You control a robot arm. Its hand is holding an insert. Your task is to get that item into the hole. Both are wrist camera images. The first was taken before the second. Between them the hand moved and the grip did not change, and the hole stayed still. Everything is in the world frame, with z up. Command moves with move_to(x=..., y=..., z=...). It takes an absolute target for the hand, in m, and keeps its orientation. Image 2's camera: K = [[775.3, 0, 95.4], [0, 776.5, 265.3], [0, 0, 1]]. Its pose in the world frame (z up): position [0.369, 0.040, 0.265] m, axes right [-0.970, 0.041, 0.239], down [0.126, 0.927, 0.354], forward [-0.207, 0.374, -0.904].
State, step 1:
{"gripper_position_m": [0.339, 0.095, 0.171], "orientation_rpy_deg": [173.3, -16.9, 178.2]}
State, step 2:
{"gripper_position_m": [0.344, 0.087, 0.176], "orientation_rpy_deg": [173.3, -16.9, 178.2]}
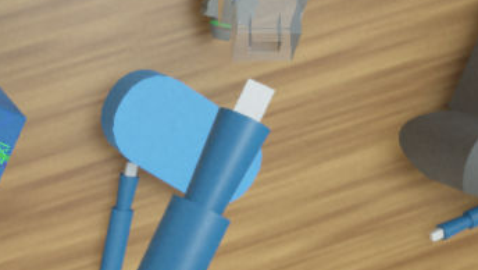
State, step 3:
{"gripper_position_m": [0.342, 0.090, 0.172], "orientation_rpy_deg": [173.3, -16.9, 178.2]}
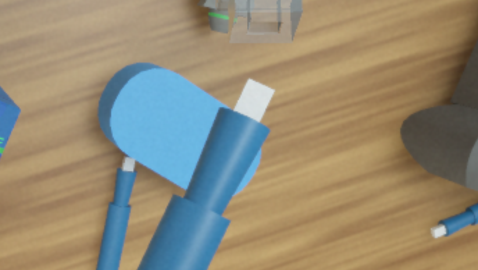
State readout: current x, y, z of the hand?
[0.342, 0.090, 0.172]
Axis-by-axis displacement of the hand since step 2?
[-0.002, 0.003, -0.004]
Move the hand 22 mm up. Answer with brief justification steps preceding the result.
Now at [0.342, 0.090, 0.172]
Move by [0.000, 0.000, 0.022]
x: 0.342 + 0.000 = 0.342
y: 0.090 + 0.000 = 0.090
z: 0.172 + 0.022 = 0.194
So: move_to(x=0.342, y=0.090, z=0.194)
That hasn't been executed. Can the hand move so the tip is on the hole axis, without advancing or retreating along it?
move_to(x=0.342, y=0.088, z=0.174)
